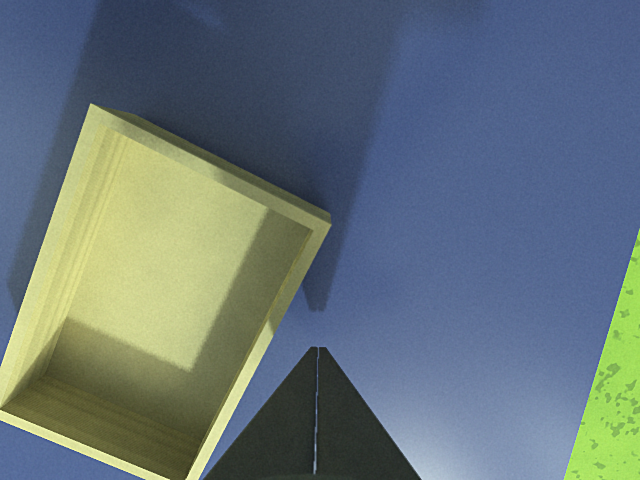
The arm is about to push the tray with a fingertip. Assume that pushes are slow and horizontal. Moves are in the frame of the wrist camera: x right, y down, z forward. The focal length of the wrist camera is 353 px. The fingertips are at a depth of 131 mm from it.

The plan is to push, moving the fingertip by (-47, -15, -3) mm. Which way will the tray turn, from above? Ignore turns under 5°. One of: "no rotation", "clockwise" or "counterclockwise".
no rotation

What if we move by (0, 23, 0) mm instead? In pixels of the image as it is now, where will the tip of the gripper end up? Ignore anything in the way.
(318, 418)
